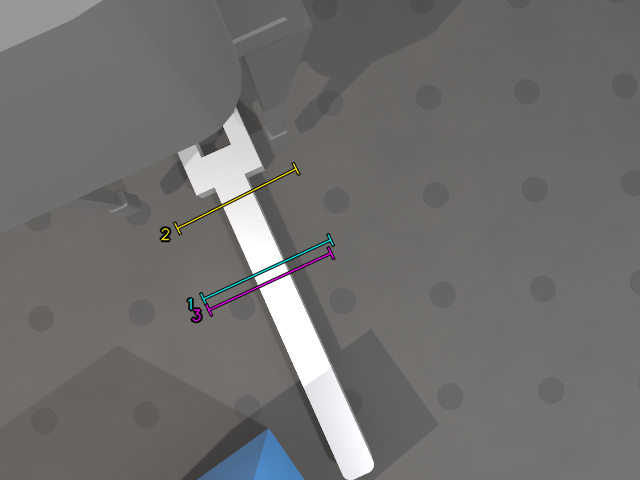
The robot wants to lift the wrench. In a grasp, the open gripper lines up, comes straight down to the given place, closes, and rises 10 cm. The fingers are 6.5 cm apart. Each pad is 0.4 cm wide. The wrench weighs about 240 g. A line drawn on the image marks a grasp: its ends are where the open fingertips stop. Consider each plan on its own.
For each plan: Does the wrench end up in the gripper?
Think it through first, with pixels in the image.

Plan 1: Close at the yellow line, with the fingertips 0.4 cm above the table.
Open fingertips: (177, 228) and (296, 168)
Way in: clear.
The fingers overlap it by 0.5 cm from their tips.
Width at the pads: 1.5 cm
Once gripped, the pads press on it head-on.
Weight: about 240 g
Center of mass: (272, 273), 4.1 cm horizontally from the middle of where it's gripped
The pads can hold that.
Answer: Yes.

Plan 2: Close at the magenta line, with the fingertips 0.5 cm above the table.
Open fingertips: (208, 310) and (330, 253)
Way in: clear.
The fingers overlap it by 0.4 cm from their tips.
Width at the pads: 1.5 cm
Once gripped, the pads press on it head-on.
Weight: about 240 g
Center of mass: (272, 273), 0.3 cm horizontally from the middle of where it's gripped
The pads can hold that.
Answer: Yes.
